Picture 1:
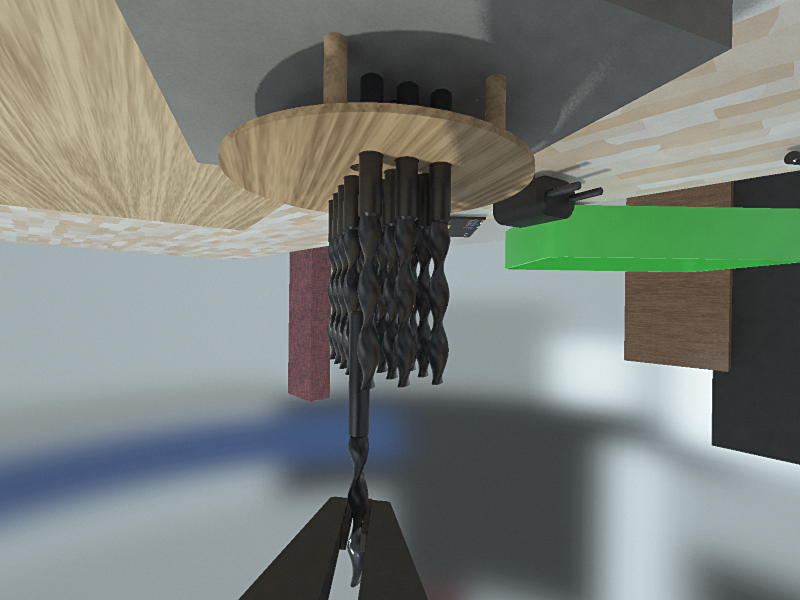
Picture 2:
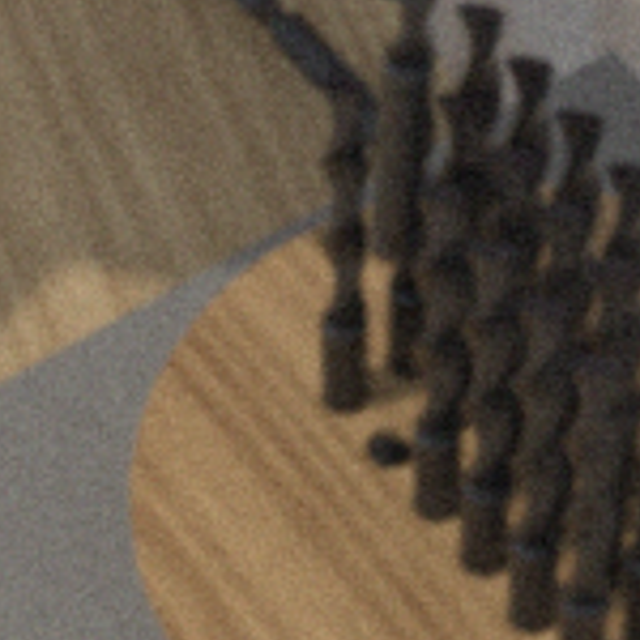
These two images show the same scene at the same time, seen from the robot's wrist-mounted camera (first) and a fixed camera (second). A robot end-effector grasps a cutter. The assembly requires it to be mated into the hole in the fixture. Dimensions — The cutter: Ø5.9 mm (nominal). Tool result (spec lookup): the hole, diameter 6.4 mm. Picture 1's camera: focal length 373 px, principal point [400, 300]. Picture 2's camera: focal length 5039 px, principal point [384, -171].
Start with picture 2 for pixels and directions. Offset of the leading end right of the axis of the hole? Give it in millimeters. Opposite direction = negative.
+0.6

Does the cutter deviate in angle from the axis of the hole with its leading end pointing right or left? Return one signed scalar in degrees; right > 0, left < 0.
-2.2

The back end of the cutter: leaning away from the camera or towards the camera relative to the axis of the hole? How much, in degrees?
1.9 deg towards

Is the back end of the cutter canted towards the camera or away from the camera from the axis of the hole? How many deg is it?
1.9 deg towards
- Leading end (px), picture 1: [360, 311]
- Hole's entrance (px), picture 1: [361, 168]
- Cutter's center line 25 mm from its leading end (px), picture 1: [359, 399]
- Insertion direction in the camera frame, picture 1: [0.01, -1.00, 0.00]
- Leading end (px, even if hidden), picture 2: [396, 246]
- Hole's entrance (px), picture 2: [390, 448]
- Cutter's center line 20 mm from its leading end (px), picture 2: [403, 140]
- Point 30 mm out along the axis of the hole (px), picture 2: [390, 295]
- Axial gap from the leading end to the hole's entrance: 39.7 mm
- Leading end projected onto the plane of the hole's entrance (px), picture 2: [395, 451]
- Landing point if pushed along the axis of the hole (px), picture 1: [362, 168]

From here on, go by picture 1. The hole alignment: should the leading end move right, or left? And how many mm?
0.1 mm left
